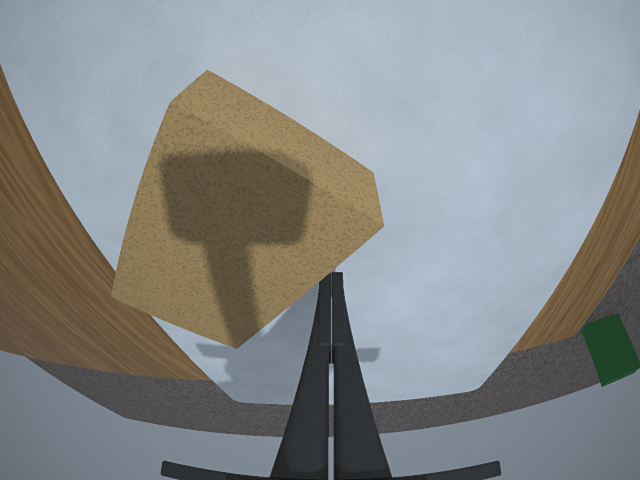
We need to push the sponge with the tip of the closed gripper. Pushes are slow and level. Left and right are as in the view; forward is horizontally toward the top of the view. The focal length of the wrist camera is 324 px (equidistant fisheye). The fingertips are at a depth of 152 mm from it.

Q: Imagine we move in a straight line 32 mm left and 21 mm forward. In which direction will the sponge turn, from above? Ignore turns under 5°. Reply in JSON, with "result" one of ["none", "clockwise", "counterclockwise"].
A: {"result": "none"}

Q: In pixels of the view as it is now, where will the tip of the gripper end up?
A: (257, 252)

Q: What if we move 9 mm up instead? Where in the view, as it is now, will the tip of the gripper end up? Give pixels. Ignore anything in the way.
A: (331, 300)

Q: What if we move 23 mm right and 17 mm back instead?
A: (375, 304)
